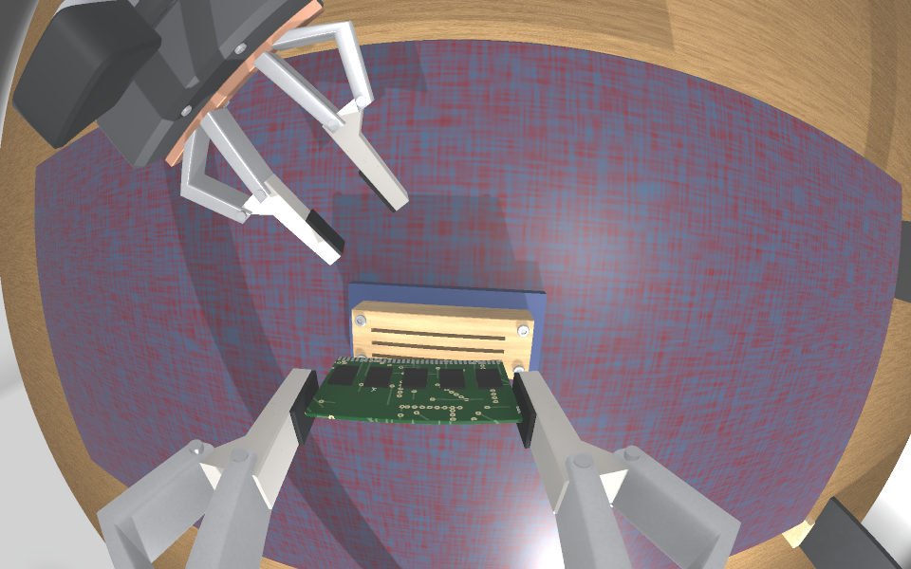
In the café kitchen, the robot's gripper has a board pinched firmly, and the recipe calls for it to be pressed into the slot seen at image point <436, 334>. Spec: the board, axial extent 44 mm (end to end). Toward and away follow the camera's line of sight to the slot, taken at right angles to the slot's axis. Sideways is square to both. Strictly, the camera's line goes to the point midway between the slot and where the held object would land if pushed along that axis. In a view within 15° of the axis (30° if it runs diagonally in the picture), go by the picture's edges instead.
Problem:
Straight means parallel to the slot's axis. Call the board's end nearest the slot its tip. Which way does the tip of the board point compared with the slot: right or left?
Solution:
Left

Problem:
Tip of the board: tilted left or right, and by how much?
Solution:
Left by 6.5°

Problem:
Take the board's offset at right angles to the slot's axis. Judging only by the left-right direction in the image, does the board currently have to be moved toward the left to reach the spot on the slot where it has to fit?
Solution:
No
